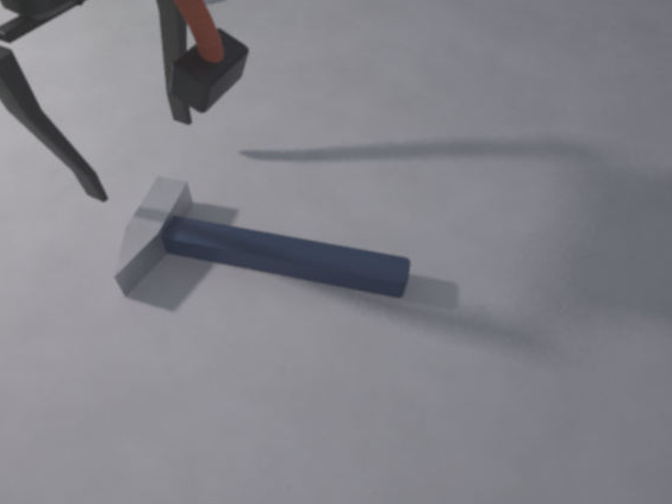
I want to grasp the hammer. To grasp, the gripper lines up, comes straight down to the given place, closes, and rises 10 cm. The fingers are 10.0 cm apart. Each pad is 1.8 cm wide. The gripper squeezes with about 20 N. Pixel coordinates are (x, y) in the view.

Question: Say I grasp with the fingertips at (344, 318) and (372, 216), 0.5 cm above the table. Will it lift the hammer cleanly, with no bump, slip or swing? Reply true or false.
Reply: false
